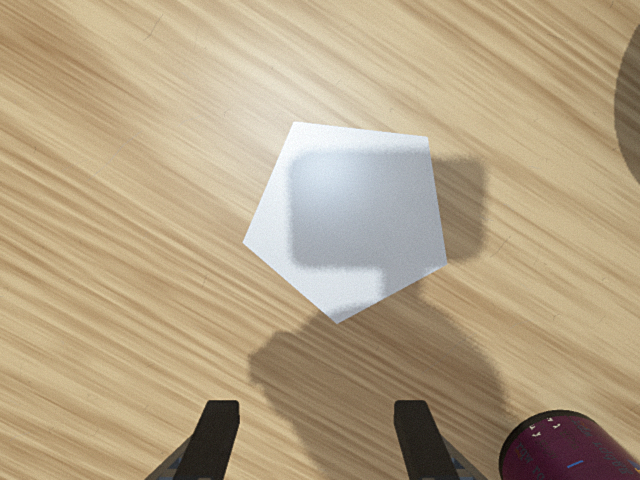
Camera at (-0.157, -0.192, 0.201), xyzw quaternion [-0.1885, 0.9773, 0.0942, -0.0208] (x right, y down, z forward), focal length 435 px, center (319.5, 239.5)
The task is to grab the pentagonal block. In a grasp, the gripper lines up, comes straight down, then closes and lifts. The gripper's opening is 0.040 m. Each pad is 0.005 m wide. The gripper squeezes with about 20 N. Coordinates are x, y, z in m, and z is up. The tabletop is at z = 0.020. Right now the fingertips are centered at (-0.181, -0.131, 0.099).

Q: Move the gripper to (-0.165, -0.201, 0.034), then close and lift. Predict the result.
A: A finger hits the pentagonal block on the way in.

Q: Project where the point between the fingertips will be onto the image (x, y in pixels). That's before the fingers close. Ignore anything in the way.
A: (346, 140)

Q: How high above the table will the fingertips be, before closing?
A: 0.014 m

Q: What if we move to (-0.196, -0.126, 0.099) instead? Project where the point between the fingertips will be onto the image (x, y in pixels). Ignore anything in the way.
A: (362, 443)

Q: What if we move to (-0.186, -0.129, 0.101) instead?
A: (333, 428)

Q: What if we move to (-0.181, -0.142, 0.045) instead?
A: (328, 303)

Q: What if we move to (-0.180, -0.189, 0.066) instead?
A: (384, 191)

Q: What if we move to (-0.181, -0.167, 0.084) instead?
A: (365, 269)

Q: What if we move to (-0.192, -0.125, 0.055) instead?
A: (339, 364)

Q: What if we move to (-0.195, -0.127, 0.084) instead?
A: (355, 408)

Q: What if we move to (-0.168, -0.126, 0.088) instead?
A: (270, 387)
